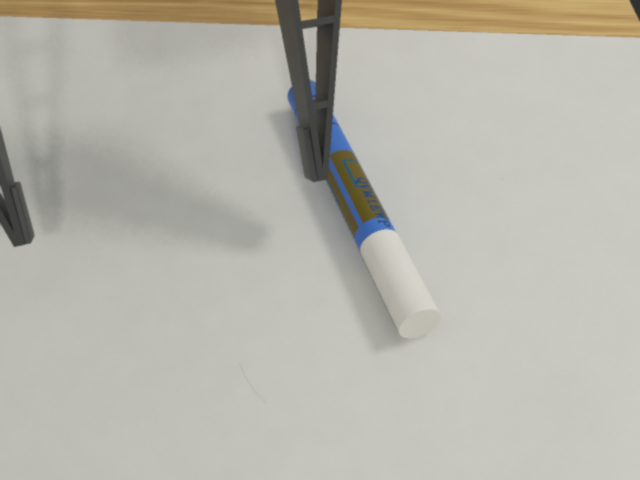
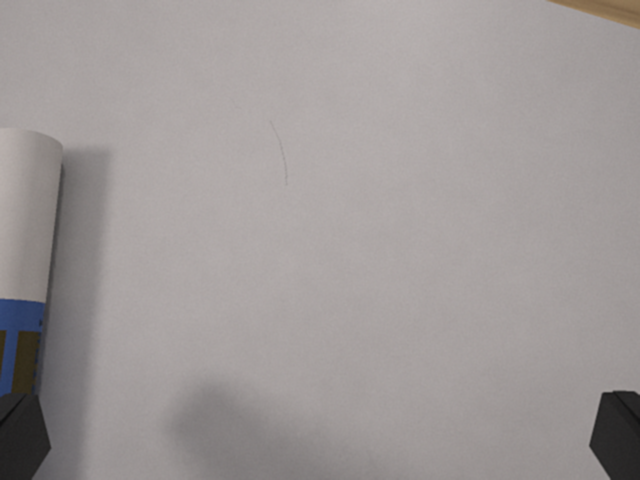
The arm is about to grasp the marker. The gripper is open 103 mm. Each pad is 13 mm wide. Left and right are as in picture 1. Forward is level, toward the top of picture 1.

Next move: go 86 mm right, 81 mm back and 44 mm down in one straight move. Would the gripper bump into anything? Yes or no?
Yes
